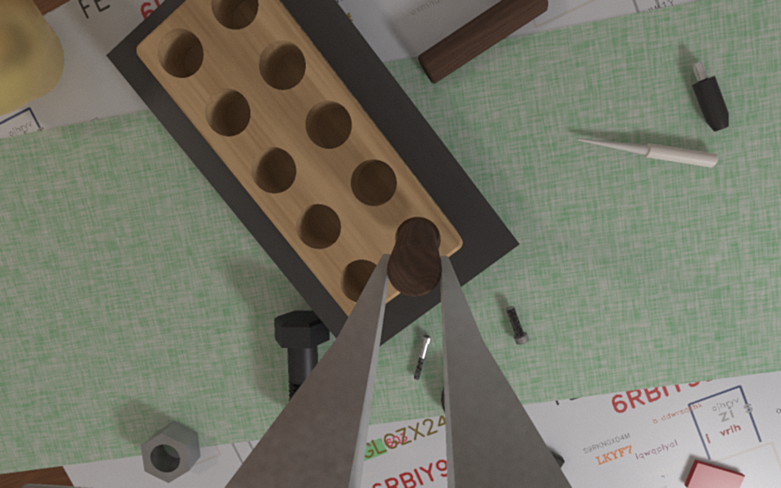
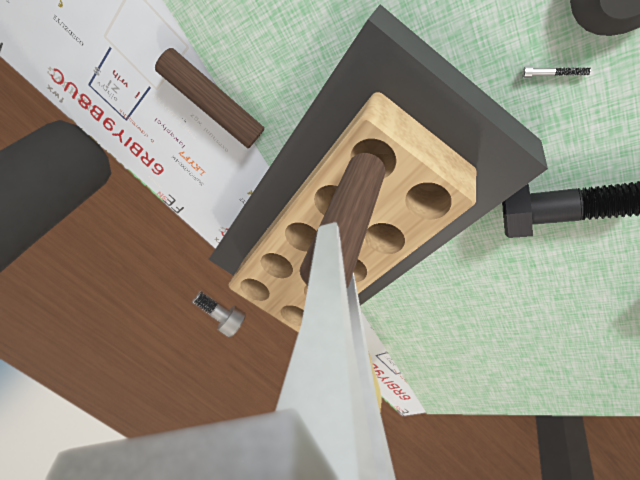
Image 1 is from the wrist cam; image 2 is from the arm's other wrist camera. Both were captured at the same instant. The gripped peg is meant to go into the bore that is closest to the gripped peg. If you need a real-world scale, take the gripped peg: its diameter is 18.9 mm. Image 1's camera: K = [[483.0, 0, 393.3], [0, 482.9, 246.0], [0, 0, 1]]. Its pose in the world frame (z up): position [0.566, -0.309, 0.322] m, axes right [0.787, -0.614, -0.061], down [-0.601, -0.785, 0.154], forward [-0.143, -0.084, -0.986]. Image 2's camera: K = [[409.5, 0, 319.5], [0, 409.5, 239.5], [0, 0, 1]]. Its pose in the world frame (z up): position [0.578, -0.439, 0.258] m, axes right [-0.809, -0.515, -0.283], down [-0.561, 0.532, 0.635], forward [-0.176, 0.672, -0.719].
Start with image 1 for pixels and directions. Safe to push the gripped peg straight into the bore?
Yes. It's lined up and straight, so guide it straight in.
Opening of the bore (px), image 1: x=417, y=239
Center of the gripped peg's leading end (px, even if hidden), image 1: x=417, y=238
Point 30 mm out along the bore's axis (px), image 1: x=416, y=248
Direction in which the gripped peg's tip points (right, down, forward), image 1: [0.06, -0.15, 0.99]
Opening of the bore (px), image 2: x=372, y=160
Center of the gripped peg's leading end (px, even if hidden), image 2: x=366, y=169
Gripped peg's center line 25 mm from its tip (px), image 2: x=355, y=197
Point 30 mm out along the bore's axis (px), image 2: x=360, y=192
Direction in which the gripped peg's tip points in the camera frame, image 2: [0.28, -0.63, 0.72]
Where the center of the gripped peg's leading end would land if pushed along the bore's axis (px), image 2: x=370, y=160
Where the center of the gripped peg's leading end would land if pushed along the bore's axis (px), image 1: x=417, y=236
